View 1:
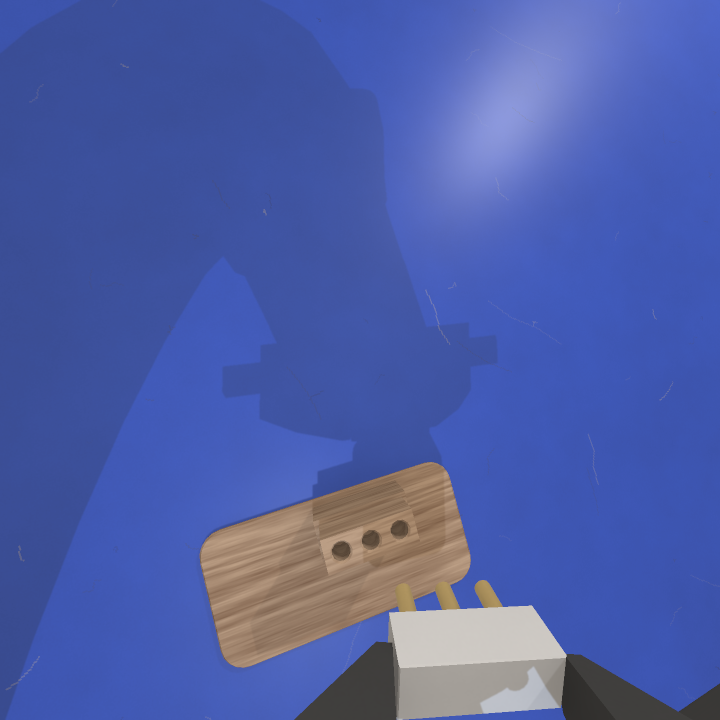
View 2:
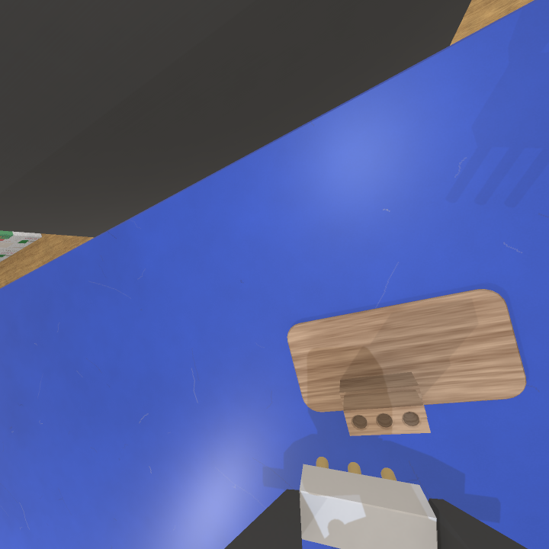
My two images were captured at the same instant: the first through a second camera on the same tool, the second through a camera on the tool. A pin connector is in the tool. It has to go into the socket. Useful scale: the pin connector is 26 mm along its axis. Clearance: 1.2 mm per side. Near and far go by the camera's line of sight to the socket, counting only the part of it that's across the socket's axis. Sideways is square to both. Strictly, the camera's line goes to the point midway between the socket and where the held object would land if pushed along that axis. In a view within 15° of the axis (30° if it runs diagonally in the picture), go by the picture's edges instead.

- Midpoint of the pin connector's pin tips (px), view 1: [442, 588]
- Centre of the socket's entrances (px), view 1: [371, 541]
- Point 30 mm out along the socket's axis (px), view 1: [391, 591]
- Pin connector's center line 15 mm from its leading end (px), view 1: [463, 639]
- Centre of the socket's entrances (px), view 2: [385, 421]
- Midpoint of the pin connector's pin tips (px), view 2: [354, 468]
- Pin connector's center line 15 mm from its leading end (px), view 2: [359, 499]
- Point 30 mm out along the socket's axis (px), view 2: [396, 474]
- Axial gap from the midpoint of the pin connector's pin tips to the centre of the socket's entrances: 31.7 mm
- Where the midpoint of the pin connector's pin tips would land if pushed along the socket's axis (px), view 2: [352, 416]
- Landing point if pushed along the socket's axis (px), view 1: [409, 537]

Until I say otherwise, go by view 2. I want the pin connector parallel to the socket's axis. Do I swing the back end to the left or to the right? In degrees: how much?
6 degrees left

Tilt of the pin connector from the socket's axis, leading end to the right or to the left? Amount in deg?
6 degrees left

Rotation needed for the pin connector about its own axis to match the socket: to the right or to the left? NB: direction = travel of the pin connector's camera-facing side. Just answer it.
Left

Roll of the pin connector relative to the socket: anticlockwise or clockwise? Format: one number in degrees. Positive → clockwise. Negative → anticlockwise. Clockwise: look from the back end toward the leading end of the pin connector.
15

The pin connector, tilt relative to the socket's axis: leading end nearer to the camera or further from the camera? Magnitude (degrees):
10 degrees further

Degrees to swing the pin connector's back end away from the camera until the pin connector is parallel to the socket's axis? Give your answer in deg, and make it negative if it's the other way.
10
